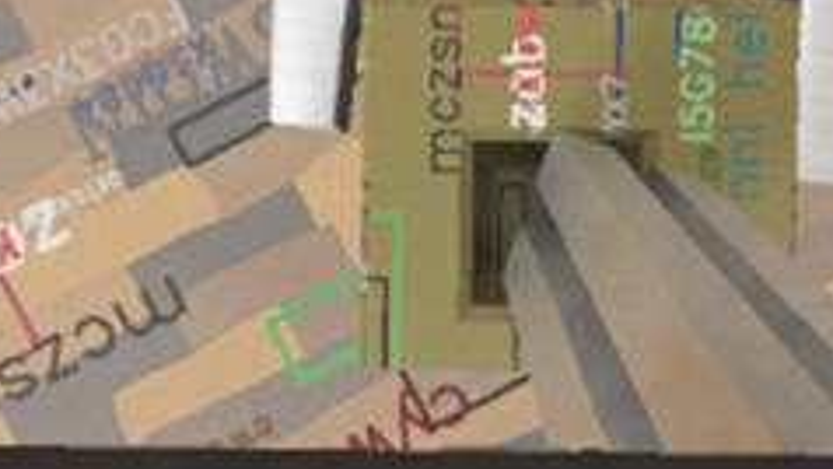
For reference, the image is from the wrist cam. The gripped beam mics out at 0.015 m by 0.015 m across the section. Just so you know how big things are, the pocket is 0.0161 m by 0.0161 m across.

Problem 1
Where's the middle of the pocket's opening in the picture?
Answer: (558, 227)
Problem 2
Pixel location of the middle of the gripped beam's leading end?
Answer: (604, 228)
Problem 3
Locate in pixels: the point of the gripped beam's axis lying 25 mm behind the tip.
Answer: (641, 288)
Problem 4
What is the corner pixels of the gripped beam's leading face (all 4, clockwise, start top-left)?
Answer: (556, 128), (706, 181), (651, 328), (502, 275)
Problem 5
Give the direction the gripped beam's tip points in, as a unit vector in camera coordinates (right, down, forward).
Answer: [0.04, -0.08, 1.00]
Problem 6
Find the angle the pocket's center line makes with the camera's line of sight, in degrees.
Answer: 12
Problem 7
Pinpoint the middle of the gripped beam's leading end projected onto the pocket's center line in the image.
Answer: (558, 227)
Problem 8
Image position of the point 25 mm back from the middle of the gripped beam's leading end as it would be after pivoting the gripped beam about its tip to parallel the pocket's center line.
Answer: (648, 286)
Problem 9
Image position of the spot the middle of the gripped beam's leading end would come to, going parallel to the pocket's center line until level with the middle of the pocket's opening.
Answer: (603, 227)
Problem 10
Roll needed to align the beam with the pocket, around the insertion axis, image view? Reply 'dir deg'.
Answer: ccw 19
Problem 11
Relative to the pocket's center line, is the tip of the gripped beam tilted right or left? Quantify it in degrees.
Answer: 1° right
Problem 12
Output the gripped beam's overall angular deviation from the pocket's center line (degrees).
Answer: 1
